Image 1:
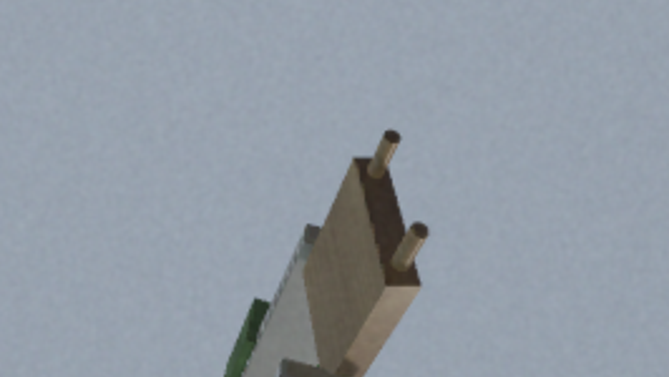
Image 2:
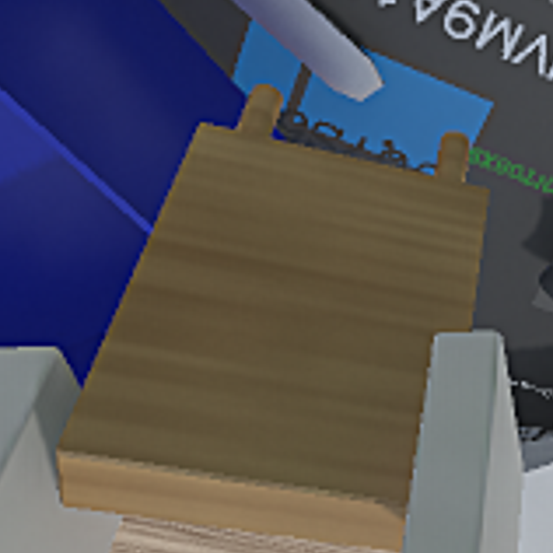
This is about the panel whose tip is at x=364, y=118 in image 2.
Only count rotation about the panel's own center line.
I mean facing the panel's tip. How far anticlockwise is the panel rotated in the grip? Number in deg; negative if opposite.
18
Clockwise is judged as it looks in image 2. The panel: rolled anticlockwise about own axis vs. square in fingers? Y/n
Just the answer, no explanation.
No
